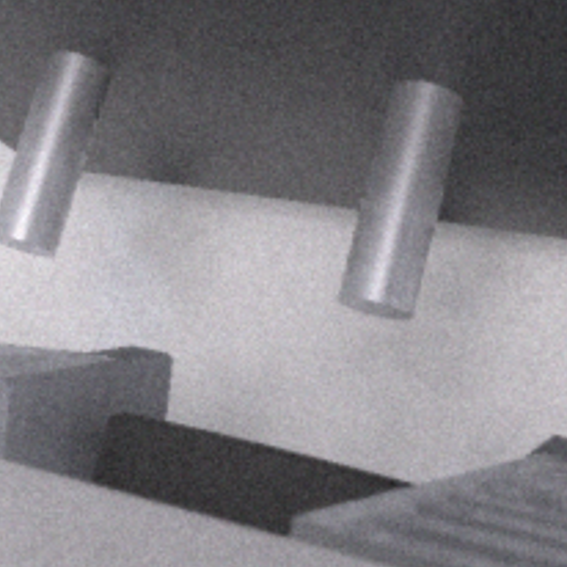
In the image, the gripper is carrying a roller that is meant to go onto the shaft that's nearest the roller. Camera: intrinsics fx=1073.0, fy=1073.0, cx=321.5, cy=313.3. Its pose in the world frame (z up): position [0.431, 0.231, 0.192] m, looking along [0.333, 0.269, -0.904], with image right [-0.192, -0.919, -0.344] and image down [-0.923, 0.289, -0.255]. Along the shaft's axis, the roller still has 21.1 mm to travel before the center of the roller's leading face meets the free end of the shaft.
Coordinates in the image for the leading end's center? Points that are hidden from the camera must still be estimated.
(318, 467)
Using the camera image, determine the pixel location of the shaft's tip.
(374, 308)
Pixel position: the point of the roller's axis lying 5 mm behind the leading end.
(308, 505)
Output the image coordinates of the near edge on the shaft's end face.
(376, 301)
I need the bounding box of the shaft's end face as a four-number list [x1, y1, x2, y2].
[336, 296, 412, 320]
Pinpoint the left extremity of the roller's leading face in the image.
(115, 414)
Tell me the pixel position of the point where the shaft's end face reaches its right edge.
(412, 318)
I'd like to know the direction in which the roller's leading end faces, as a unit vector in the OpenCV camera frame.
[0.25, -0.95, 0.17]
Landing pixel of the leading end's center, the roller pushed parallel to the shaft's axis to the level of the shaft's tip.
(358, 310)
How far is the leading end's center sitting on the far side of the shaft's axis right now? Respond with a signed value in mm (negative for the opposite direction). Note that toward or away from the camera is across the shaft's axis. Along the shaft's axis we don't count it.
3.8
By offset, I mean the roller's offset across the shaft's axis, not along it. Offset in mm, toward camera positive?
-3.8 mm
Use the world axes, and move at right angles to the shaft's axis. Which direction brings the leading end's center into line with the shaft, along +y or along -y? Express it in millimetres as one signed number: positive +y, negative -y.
-2.9
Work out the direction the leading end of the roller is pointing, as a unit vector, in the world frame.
[0.89, -0.46, 0.00]
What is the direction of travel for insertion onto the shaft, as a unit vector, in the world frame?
[0.89, -0.46, 0.00]
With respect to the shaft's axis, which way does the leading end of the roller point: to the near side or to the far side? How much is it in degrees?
0°
